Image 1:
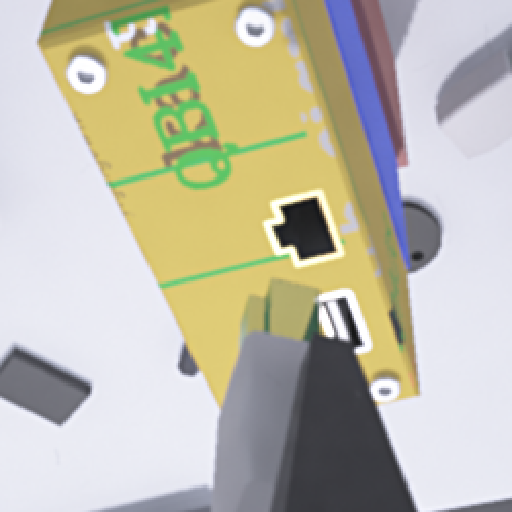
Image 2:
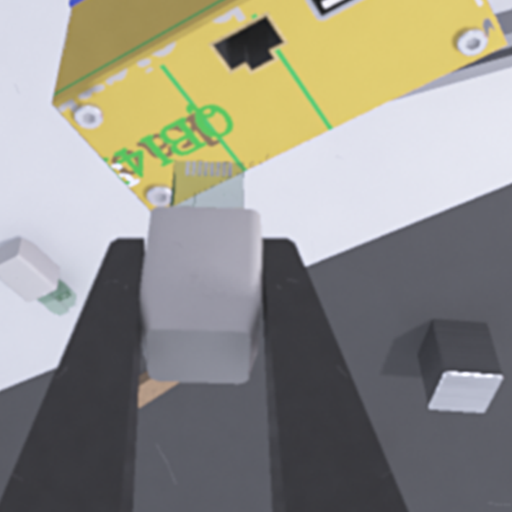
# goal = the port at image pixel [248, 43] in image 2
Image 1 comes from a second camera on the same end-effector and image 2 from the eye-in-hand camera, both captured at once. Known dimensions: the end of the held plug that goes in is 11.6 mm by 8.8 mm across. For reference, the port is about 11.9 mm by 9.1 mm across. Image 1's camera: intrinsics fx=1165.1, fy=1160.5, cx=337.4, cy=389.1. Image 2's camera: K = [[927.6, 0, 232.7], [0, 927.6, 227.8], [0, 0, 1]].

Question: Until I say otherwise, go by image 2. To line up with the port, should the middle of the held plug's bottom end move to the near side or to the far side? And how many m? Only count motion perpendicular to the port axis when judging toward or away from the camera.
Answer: 0.0052 m to the near side
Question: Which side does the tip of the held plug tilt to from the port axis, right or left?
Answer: Right
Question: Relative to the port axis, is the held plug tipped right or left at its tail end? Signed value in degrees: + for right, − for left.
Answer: -2
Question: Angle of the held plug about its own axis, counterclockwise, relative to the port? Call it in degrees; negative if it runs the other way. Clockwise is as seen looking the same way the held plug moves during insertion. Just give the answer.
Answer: -33
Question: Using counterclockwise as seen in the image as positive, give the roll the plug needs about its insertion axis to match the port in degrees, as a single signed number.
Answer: 33
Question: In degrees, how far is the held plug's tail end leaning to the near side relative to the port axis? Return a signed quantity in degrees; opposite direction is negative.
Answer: 0
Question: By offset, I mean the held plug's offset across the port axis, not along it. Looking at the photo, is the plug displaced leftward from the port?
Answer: Yes
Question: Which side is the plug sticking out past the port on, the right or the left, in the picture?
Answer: left
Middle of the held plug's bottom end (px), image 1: (284, 316)
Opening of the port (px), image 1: (308, 229)
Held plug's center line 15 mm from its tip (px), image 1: (284, 389)
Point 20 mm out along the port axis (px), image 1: (309, 308)
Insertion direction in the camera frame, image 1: [-0.02, -0.68, 0.73]
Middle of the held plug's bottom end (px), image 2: (209, 175)
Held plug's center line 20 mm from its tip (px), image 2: (204, 260)
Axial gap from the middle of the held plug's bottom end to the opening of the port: 0.0323 m
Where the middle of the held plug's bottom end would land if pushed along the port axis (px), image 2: (208, 68)
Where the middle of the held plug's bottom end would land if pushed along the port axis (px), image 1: (286, 182)
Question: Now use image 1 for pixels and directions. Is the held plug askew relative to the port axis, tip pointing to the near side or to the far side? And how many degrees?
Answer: 2° to the far side
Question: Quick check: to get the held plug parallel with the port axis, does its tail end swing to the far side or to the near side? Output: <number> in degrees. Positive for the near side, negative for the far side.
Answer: -2
